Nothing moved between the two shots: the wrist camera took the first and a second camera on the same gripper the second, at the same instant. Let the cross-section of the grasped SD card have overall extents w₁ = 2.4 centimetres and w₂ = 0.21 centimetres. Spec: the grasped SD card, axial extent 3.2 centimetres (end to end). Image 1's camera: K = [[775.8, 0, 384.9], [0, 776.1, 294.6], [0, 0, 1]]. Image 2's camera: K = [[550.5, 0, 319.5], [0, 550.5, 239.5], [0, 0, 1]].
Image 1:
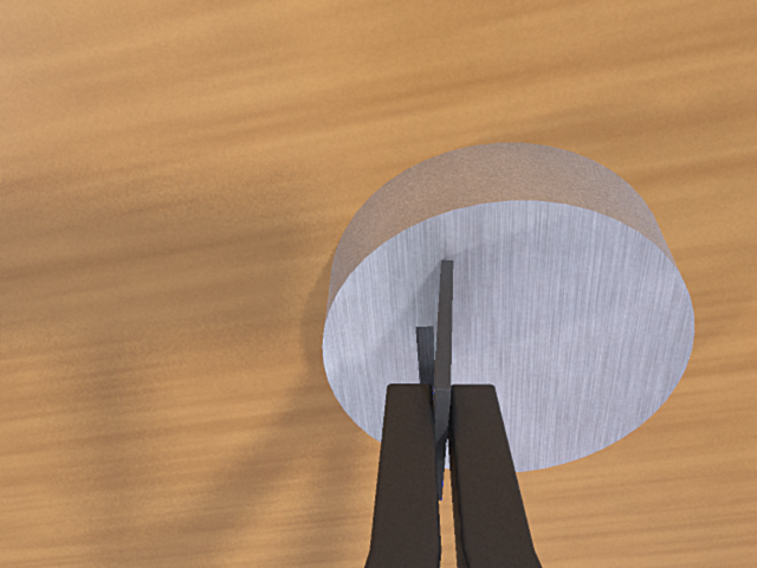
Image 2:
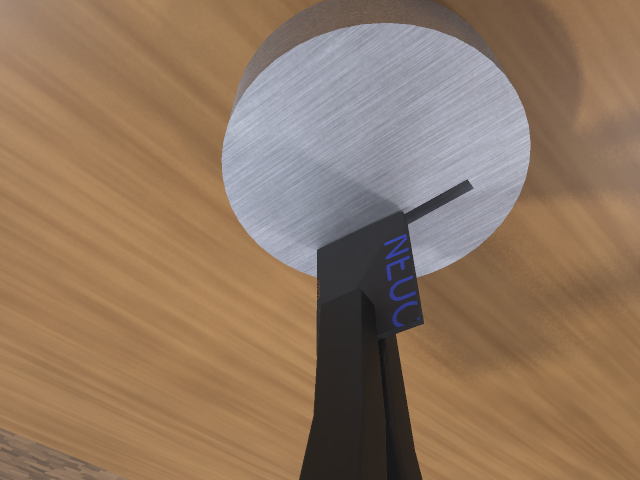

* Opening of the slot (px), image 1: [427, 375]
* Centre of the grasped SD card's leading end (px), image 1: [443, 314]
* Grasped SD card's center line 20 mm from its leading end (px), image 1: [441, 392]
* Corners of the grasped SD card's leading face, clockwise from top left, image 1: [441, 259], [453, 259], [445, 364], [434, 364]
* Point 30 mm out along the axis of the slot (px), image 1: [430, 505]
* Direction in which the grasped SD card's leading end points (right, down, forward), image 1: [0.08, -0.60, 0.80]
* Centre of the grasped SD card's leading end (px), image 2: [360, 232]
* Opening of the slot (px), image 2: [423, 210]
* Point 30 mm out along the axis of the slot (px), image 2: [444, 302]
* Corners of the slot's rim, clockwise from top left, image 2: [375, 230], [467, 179], [474, 188], [382, 238]
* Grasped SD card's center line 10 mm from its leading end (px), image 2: [362, 262]
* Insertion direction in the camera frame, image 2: [0.00, -0.65, 0.76]
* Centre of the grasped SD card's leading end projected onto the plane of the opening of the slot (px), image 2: [360, 231]
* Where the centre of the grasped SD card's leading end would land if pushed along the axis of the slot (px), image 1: [443, 312]
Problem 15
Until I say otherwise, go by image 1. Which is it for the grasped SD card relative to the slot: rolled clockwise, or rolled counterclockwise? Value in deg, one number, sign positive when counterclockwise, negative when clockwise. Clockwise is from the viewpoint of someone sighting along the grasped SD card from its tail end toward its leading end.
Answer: -5
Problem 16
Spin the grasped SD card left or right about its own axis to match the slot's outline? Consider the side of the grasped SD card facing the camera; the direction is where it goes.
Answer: Left
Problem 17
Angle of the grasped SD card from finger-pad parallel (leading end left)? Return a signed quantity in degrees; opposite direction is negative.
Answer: -4
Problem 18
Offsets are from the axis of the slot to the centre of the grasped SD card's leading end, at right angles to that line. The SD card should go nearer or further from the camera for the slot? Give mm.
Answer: Further, 15.7 mm.
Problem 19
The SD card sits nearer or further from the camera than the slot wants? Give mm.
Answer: Nearer, 15.7 mm.
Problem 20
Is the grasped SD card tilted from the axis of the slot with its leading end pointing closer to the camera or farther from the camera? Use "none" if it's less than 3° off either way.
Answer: none
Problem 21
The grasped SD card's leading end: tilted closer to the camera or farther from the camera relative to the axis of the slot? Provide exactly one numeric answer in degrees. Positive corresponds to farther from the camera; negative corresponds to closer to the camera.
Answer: 2
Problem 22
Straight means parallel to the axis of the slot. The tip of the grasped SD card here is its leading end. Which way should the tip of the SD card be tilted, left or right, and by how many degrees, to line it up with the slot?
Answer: Left, 3 degrees
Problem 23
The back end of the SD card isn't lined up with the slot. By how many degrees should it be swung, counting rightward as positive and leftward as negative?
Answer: +3°
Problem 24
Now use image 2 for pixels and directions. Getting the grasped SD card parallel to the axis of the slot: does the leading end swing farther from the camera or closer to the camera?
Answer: Farther
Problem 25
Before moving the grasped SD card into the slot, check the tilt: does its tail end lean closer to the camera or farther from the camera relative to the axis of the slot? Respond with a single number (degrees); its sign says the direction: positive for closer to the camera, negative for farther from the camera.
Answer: -4
